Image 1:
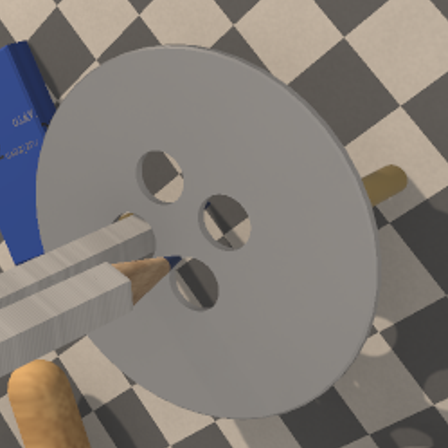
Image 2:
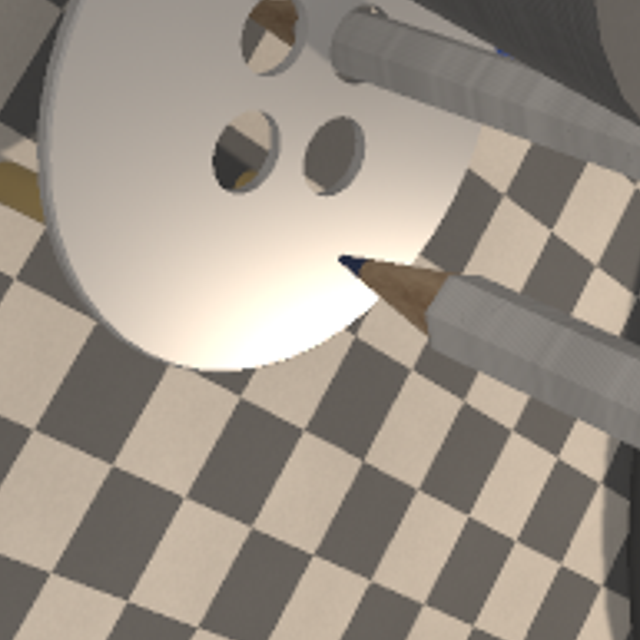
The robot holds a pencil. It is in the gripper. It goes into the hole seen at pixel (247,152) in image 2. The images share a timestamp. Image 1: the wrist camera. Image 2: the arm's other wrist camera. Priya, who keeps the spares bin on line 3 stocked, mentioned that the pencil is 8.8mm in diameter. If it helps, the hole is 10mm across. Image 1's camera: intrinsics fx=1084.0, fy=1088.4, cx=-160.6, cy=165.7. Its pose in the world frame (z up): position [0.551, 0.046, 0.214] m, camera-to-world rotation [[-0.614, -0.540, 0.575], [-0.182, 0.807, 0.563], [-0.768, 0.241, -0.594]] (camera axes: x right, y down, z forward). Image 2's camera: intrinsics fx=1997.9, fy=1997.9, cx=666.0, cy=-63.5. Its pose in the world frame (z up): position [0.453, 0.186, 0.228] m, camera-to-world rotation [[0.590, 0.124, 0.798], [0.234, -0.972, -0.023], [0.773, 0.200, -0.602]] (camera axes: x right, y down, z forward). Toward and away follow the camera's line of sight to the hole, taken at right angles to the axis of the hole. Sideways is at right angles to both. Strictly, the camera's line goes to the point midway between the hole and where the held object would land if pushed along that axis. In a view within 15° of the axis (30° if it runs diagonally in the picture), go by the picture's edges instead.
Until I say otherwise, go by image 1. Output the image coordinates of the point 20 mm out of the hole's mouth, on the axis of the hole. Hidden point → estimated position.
(153, 257)

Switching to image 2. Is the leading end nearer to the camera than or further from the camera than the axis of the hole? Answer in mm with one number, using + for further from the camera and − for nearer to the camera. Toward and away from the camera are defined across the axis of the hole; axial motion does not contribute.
-3.7

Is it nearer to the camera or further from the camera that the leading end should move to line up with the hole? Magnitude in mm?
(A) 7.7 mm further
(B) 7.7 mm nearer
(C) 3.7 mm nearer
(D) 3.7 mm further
D

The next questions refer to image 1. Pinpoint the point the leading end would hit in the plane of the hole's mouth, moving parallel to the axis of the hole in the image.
(262, 215)

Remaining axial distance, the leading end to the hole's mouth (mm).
23.7 mm

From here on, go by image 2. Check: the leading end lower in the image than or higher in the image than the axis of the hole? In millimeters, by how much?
6.6 mm lower

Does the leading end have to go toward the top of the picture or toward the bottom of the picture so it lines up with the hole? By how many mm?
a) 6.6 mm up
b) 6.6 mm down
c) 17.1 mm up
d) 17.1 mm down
a

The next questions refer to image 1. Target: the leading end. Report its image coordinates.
(179, 257)

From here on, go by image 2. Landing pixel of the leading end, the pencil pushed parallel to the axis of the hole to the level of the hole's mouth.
(200, 196)

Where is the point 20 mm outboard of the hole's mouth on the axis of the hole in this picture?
(365, 200)

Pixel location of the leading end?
(341, 258)

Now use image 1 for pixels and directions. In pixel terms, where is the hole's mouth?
(223, 222)

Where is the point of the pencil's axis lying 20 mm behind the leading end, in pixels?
(96, 297)

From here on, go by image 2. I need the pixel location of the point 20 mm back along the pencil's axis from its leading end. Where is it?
(475, 320)

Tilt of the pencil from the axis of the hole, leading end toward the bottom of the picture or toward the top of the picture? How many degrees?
1° up

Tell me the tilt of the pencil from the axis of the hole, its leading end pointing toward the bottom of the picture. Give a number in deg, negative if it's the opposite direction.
-1

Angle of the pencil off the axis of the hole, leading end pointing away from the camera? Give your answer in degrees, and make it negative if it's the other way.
-1

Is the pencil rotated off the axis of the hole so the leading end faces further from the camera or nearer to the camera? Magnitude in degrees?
1° nearer

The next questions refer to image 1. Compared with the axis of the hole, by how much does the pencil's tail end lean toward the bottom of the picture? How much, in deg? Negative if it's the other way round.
-1

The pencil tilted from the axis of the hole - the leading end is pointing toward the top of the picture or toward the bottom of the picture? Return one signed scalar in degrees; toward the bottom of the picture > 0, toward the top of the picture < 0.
1

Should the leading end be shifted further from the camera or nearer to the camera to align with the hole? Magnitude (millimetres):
7.4 mm further

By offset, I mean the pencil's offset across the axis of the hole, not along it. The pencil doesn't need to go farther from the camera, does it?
Yes, it does.
